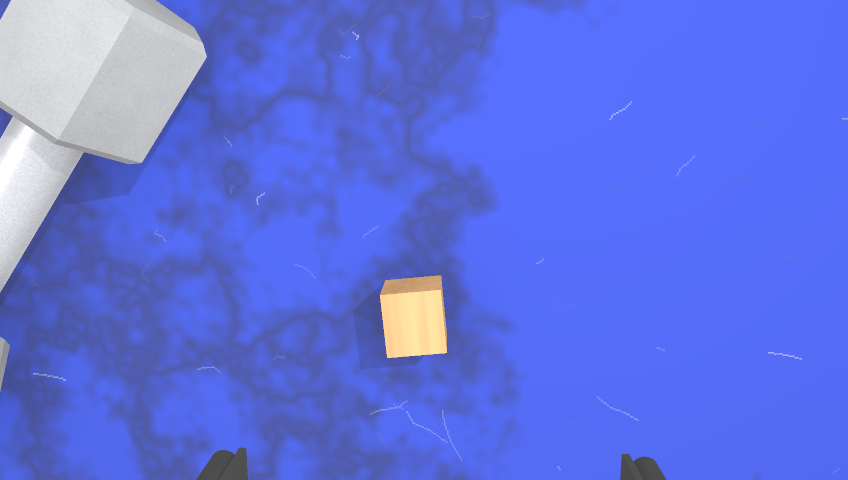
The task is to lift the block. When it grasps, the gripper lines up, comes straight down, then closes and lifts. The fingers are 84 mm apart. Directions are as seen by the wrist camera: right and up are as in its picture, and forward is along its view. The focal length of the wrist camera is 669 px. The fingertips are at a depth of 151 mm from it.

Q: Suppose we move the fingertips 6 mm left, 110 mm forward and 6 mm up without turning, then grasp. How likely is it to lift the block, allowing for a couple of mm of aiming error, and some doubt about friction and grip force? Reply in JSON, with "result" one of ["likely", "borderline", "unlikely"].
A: {"result": "unlikely"}

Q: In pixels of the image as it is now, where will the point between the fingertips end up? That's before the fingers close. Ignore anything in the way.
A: [413, 357]

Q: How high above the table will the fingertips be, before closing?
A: 11 mm

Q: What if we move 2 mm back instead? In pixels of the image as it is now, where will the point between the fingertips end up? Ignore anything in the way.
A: [432, 472]
